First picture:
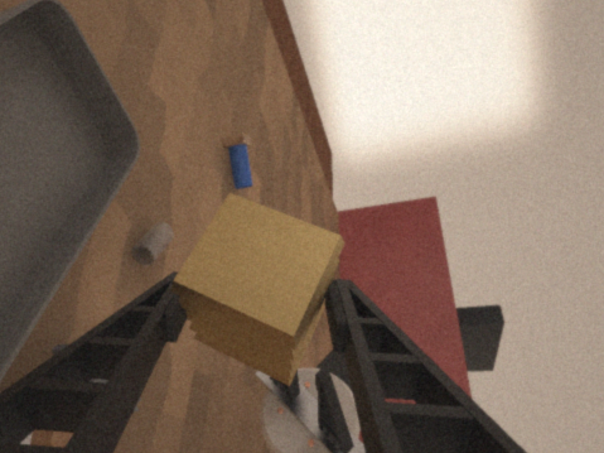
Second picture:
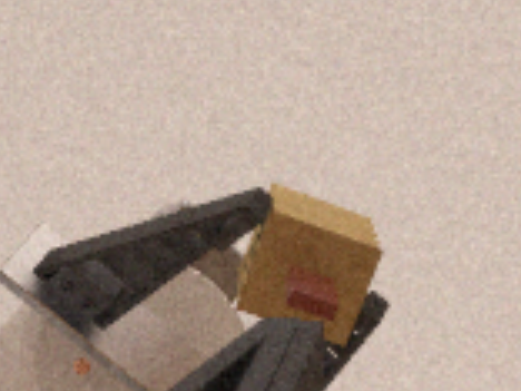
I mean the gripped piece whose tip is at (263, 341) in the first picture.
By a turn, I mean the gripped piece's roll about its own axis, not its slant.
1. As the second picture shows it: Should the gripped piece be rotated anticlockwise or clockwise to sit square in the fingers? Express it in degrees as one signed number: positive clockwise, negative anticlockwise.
23
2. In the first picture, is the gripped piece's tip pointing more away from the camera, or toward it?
Away
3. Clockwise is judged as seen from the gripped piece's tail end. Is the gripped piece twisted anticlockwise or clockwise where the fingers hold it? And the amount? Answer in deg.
Clockwise, 23 degrees
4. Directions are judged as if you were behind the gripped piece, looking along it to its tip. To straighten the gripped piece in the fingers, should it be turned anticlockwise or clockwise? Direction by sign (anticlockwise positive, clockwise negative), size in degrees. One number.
23
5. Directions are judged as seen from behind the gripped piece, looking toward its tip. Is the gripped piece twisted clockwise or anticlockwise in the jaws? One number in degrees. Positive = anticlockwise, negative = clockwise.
-23
